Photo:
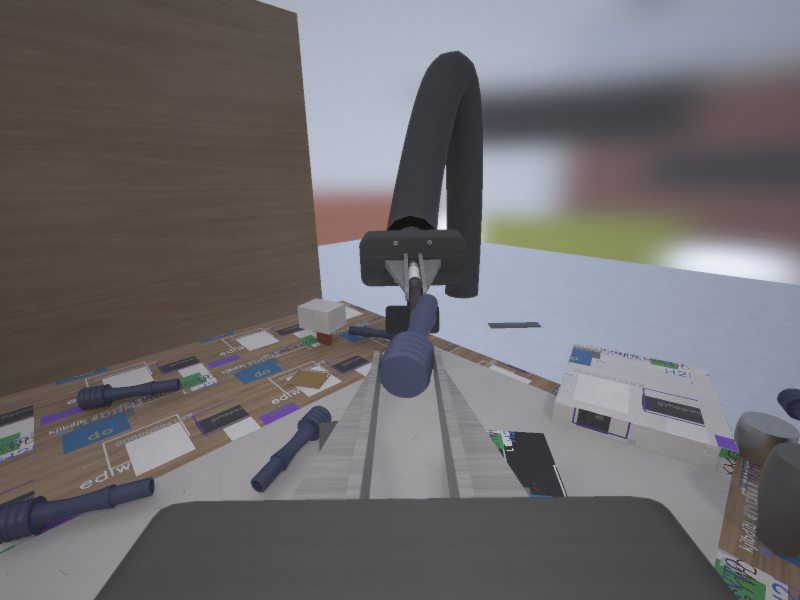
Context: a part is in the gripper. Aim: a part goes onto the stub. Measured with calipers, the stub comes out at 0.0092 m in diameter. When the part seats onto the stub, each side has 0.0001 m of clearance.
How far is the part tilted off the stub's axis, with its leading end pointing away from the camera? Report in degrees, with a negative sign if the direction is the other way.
0
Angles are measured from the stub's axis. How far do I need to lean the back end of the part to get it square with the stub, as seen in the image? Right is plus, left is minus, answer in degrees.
11°
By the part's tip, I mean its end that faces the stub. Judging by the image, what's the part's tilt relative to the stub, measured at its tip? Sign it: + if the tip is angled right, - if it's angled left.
11°
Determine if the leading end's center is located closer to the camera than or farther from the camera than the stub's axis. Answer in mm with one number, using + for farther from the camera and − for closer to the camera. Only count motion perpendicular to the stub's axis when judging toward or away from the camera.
-4.5
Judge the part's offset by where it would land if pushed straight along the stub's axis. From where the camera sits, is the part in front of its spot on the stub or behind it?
in front
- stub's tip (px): (417, 308)
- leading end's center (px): (428, 303)
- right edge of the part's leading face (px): (437, 302)
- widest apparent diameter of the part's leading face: 20 px
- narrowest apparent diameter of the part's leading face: 18 px
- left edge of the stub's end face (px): (410, 309)
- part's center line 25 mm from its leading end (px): (422, 318)
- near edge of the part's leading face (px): (426, 293)
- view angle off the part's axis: 23 deg
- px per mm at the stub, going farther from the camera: 1.4
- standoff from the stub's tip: 3.5 mm
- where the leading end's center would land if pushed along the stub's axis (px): (427, 301)
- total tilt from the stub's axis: 11 deg
